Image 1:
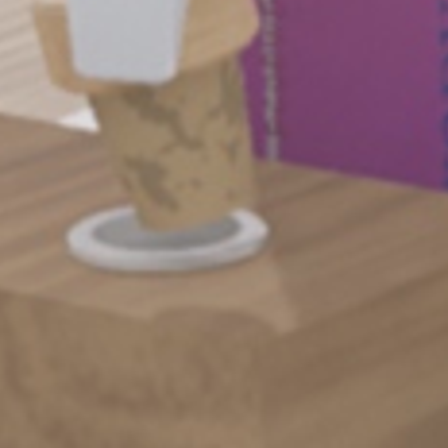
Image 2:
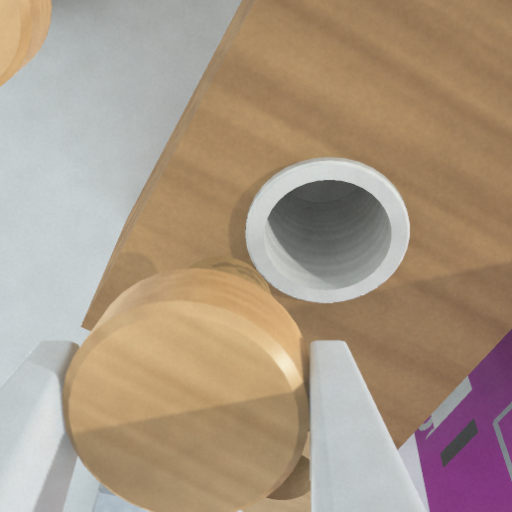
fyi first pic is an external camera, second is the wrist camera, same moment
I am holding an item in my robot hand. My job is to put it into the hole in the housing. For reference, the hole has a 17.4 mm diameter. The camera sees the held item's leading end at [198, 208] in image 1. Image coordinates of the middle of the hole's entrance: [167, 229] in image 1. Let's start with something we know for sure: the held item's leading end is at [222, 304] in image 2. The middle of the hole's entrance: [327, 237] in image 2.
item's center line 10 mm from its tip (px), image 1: [175, 123]
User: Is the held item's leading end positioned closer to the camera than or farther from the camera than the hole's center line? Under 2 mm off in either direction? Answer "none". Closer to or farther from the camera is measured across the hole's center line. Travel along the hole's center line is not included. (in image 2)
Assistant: farther
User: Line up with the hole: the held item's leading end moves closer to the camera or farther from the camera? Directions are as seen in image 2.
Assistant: closer
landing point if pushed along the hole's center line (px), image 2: [226, 276]
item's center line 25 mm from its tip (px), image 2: [189, 404]
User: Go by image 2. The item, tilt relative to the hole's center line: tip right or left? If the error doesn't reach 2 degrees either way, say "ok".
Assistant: right
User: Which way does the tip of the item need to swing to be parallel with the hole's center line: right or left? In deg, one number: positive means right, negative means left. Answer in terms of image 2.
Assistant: -2
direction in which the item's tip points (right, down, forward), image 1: [0.24, 0.95, 0.20]
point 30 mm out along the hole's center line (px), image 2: [340, 392]
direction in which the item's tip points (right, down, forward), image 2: [0.03, -0.31, 0.95]
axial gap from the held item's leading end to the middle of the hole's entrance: 6.7 mm
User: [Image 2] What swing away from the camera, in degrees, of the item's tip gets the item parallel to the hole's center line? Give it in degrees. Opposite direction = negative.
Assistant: -13
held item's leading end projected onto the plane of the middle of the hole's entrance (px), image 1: [200, 266]
